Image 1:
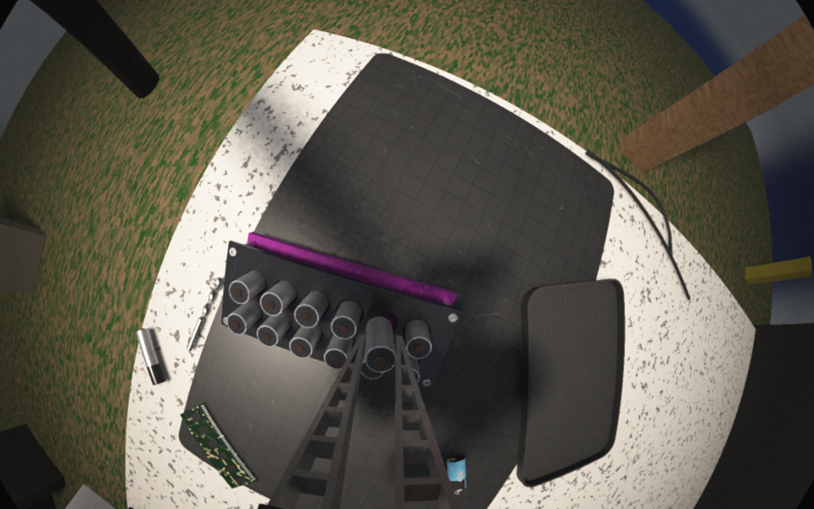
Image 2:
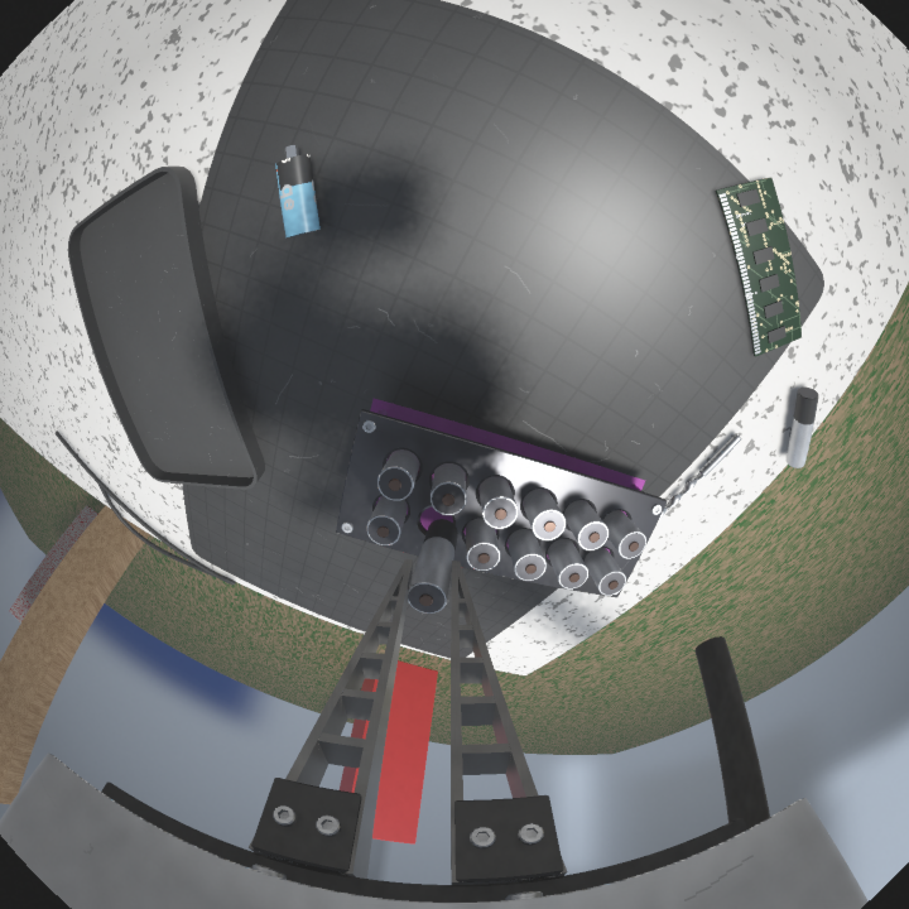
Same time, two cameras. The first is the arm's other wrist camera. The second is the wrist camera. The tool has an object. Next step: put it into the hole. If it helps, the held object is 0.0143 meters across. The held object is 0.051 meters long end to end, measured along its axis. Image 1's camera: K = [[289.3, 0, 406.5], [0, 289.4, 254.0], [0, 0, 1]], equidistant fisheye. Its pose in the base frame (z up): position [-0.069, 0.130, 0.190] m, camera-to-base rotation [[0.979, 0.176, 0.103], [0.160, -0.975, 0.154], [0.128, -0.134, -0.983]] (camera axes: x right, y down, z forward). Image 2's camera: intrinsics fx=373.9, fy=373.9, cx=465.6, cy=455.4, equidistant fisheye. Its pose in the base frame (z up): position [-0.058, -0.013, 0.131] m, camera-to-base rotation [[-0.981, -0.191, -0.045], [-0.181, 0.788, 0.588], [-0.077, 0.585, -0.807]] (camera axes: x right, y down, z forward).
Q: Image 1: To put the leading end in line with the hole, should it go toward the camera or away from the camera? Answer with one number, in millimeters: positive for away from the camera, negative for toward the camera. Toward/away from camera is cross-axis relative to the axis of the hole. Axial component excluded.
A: 4.4
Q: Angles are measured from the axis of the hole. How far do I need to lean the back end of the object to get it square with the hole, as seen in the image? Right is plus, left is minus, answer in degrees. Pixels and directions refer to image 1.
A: -5°
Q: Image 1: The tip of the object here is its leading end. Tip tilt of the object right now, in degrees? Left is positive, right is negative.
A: +5°
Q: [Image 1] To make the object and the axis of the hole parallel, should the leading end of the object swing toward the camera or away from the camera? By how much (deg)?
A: 1 degree toward
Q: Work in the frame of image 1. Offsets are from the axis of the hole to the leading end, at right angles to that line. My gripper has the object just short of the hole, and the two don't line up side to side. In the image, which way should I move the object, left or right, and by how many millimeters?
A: Right, 3.6 mm
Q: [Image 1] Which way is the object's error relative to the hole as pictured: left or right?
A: Left
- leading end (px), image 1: (378,315)
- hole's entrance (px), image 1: (383,322)
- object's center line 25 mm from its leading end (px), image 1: (379,334)
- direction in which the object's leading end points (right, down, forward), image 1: [-0.11, -0.20, 0.97]
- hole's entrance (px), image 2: (436,522)
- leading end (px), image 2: (442,532)
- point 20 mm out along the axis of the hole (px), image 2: (434,543)
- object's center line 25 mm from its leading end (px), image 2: (435,561)
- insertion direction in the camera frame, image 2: [-0.03, -0.29, 0.96]
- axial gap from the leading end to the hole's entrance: 0.7 mm
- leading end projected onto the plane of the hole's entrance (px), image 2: (442,531)
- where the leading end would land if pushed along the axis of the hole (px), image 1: (378,315)
